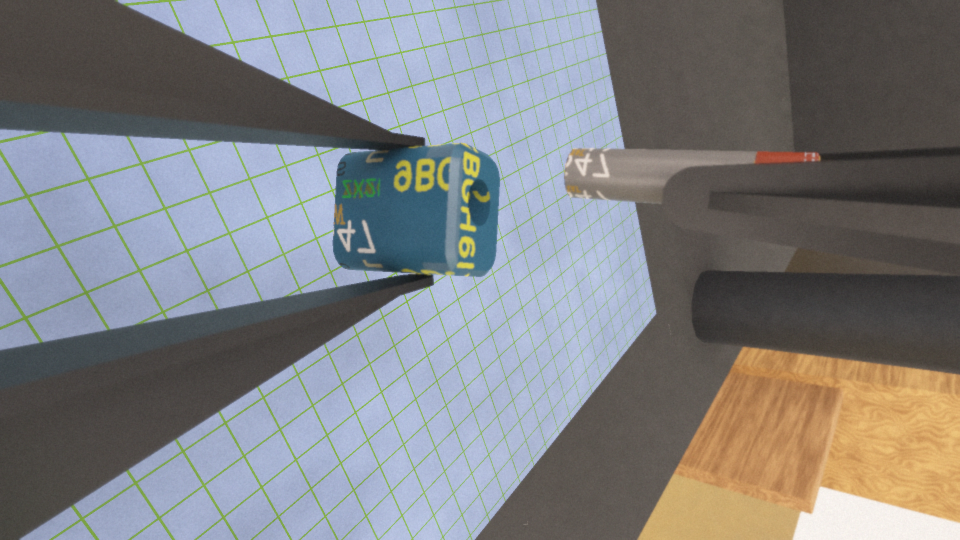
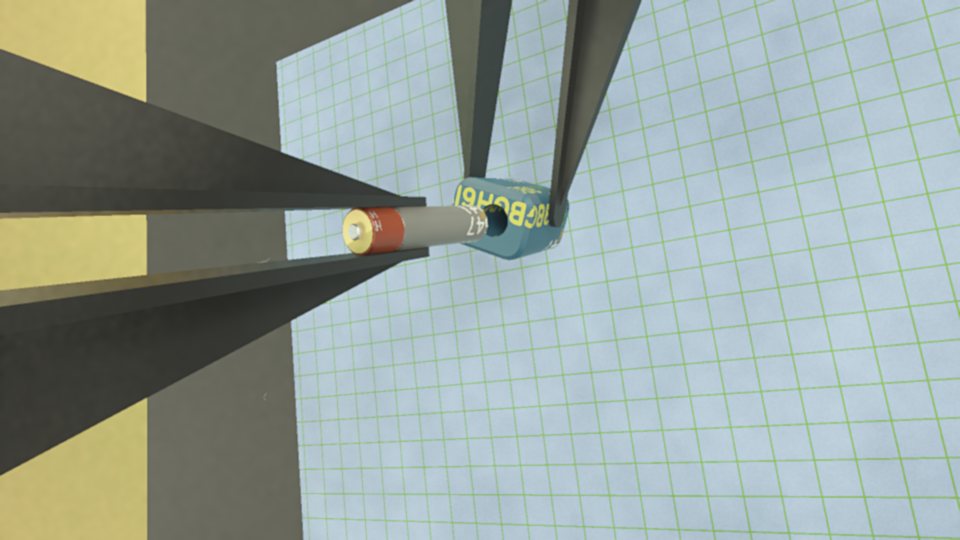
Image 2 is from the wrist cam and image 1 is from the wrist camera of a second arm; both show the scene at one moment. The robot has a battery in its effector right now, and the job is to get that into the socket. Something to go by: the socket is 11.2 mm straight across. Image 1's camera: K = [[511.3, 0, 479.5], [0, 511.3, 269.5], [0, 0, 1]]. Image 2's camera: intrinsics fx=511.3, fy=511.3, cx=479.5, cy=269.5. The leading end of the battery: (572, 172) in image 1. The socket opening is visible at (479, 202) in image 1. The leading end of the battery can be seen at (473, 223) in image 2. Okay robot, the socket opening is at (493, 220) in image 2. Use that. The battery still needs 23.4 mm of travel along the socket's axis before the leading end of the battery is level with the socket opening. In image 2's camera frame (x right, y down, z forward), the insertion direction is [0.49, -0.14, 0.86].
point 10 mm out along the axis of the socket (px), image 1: (517, 201)
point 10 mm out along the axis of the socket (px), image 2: (478, 222)
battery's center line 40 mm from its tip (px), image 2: (370, 230)
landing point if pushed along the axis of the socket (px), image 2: (509, 218)
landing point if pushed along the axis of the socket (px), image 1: (476, 177)

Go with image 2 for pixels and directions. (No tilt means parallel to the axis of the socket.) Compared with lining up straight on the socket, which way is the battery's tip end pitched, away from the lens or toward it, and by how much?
Toward the lens, 4.9°

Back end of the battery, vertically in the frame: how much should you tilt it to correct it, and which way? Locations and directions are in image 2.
1.8°, down

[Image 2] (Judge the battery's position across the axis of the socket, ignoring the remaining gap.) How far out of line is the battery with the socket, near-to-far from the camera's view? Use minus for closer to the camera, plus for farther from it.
-6.0 mm
